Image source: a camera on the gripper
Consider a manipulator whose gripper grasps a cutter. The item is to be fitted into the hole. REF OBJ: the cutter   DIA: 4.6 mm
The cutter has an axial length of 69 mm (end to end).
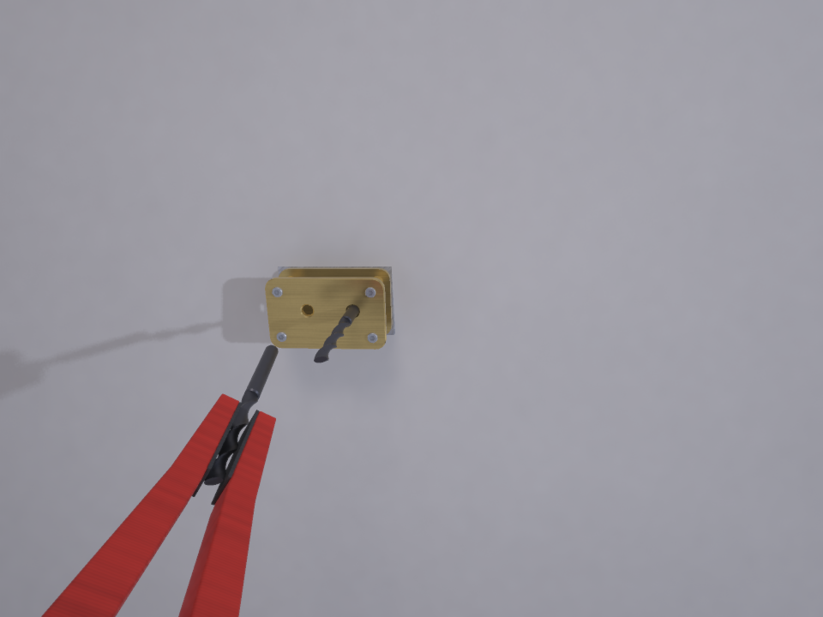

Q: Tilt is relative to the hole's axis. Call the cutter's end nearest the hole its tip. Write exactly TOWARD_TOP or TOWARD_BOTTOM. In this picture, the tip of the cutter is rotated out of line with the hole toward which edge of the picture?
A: TOWARD_TOP
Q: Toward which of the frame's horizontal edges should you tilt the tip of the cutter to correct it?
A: Toward the bottom edge
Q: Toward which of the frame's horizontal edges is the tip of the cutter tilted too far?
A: Toward the top edge
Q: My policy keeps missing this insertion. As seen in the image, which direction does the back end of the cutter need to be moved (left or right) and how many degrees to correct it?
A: Left, 8 degrees
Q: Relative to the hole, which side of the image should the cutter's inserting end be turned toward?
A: Right
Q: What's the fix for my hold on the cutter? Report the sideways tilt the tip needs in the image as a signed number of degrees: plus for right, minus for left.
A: 8°
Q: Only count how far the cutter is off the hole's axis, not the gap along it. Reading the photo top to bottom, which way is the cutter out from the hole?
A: Toward the bottom
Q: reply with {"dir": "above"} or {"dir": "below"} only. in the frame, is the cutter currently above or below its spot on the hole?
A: {"dir": "below"}
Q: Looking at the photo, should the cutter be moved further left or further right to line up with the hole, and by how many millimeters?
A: Further right, 2 mm
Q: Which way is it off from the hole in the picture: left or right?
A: Left
